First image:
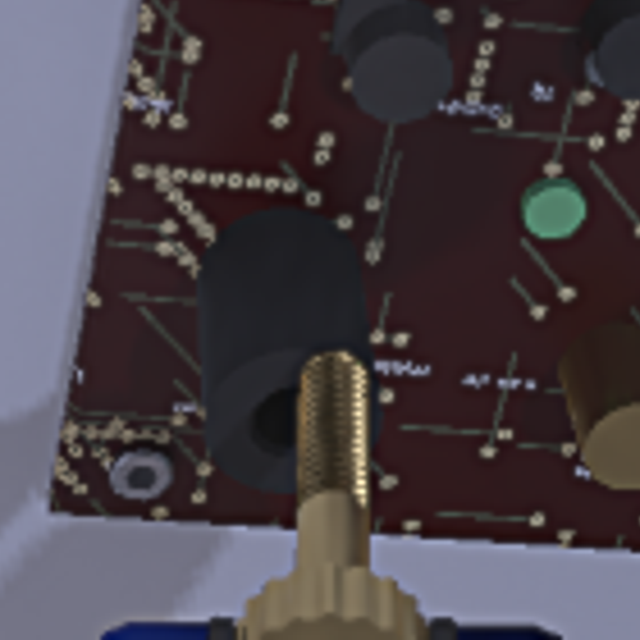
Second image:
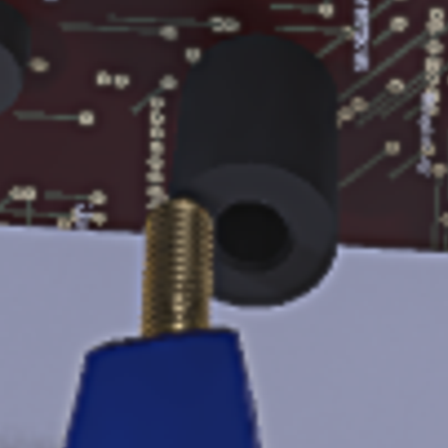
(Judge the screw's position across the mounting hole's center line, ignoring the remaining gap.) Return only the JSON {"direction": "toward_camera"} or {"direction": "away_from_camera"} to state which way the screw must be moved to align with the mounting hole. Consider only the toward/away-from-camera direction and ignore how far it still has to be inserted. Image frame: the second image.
{"direction": "away_from_camera"}

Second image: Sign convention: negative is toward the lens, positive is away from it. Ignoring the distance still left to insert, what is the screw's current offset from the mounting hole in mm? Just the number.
-1.3

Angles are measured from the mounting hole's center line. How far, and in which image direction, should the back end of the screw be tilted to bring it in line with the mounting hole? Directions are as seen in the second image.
4° to the left

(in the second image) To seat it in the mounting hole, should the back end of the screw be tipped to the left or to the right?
left

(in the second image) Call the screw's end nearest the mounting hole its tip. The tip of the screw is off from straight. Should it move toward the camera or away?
away

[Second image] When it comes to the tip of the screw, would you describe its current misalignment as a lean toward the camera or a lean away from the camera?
Toward

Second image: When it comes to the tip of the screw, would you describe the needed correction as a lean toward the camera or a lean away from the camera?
Away

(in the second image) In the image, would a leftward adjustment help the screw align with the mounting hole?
No

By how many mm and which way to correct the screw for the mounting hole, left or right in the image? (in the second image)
4.4 mm right
